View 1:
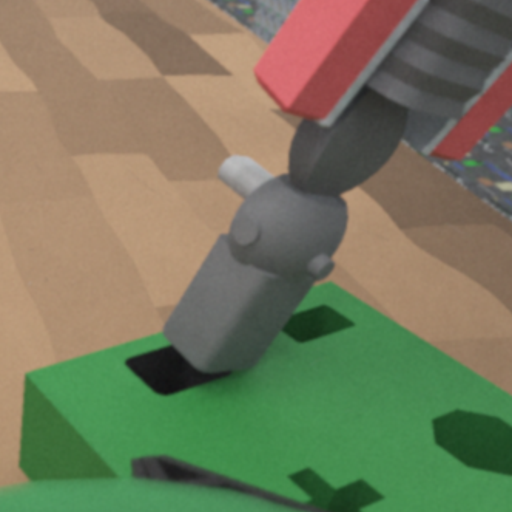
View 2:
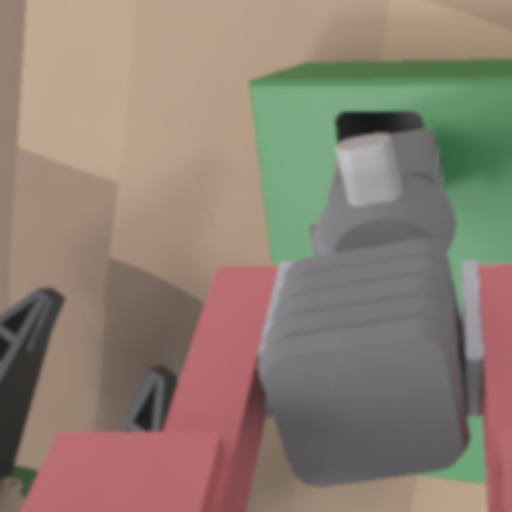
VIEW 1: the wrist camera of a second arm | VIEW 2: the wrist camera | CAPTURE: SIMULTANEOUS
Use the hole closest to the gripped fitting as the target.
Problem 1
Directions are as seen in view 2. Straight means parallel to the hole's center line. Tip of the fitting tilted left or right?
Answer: Left
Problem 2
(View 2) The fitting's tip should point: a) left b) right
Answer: b
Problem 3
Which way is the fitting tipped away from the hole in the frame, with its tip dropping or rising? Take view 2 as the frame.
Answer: rising
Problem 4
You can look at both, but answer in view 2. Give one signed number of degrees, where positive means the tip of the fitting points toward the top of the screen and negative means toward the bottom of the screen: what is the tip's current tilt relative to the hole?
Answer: 7
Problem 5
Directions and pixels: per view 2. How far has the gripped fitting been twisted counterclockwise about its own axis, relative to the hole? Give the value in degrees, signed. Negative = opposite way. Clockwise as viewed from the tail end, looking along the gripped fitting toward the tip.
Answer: 5
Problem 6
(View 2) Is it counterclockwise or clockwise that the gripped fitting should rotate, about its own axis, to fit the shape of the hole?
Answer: Clockwise
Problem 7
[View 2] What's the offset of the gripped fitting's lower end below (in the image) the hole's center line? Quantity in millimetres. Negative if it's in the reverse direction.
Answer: 3
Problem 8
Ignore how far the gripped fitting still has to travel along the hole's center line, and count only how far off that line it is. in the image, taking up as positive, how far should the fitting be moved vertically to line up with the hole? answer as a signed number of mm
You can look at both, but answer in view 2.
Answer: +3 mm
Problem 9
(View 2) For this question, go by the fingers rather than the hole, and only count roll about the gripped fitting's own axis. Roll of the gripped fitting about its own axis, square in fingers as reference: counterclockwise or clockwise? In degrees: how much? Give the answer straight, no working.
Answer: 10 degrees counterclockwise
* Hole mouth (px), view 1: x=177, y=366
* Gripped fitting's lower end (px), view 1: x=207, y=349
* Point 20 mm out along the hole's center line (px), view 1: x=193, y=289
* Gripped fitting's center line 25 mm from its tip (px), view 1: x=271, y=254
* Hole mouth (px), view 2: x=380, y=146
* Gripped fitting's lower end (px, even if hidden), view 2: x=392, y=167
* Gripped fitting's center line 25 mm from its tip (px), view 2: x=387, y=216
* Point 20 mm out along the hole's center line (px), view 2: x=342, y=168
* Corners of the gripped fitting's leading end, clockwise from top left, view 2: x=339, y=143, x=432, y=127, x=444, y=190, x=354, y=205
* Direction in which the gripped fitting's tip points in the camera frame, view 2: [0.00, -0.45, 0.89]
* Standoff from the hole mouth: 5 mm
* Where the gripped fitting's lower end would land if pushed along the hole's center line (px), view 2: x=401, y=161
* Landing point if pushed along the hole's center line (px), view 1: x=203, y=369
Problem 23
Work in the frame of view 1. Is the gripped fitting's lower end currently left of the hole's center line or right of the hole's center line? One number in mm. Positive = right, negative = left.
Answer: 6
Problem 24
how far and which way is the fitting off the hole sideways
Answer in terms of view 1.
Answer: 6 mm right
